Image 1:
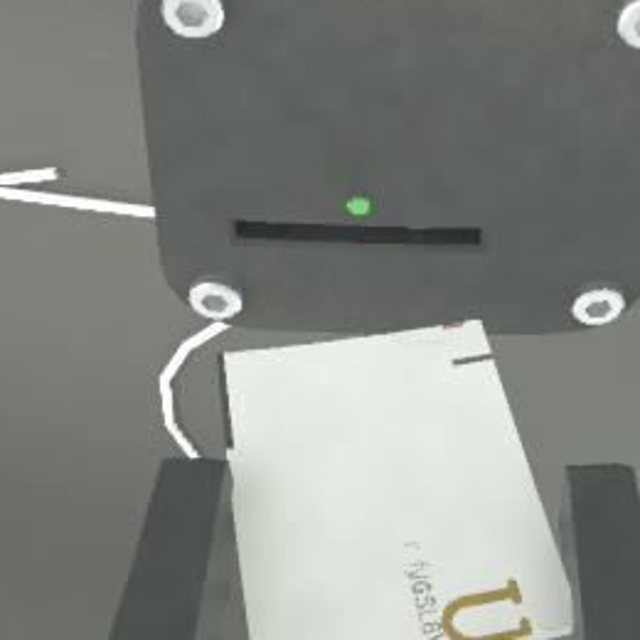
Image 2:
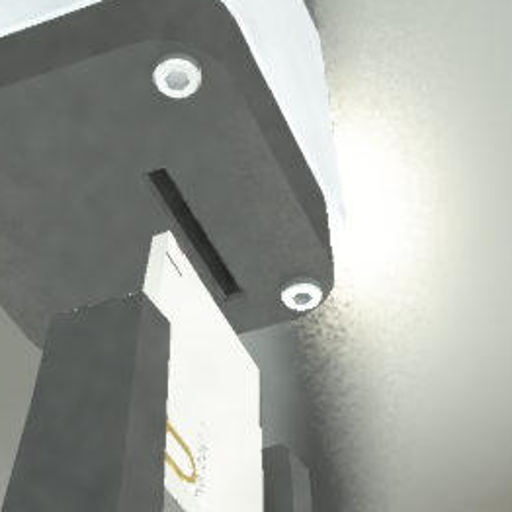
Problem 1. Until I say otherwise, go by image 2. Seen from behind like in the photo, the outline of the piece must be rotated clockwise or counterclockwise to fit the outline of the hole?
clockwise

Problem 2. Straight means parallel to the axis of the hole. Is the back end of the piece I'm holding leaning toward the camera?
Yes.

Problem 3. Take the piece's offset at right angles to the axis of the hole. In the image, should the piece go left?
Yes

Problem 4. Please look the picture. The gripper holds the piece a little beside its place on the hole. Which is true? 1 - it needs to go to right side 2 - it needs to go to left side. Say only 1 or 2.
2
